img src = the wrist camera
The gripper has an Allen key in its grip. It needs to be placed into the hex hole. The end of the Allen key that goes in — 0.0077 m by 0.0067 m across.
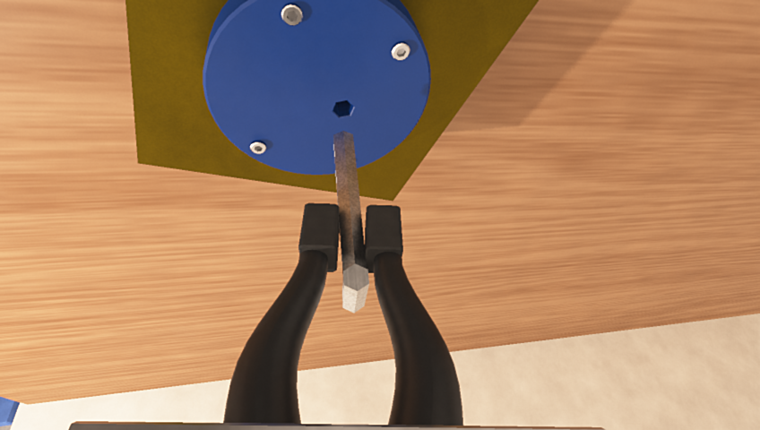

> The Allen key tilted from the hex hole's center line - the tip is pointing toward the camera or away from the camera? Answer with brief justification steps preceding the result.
If it were straight, the Allen key would be seen about 43° from end-on
It's seen about 49° from end-on
Its back end leans 49 - 43 = 6° away from the camera, so its tip points toward the camera
=> Toward
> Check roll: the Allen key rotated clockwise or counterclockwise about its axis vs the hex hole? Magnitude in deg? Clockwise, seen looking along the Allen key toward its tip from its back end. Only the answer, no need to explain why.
Counterclockwise, 20 degrees
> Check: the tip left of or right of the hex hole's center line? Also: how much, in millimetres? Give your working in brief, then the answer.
Tip at [343, 137], hex hole at [343, 109]
Gap along the axis ≈ 18.3 mm
Pushed straight in, it lands at [337, 103]
Its miss has a component of 4.6 px left
Scale that way ≈ 2.65 px/mm
Offset = 4.6 / 2.65 = 1.7 mm
=> Left, 1.7 mm
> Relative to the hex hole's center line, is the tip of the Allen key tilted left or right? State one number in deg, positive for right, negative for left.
3
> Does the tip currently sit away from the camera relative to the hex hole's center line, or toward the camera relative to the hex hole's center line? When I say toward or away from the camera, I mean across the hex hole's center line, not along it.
Toward
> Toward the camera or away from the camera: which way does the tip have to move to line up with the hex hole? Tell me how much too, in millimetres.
Away, 2.9 mm
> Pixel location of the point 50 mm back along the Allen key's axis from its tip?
[355, 276]
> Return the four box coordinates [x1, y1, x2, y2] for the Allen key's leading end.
[334, 131, 351, 143]
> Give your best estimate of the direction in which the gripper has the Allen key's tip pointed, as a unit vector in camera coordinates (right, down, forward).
[-0.10, -0.86, 0.50]
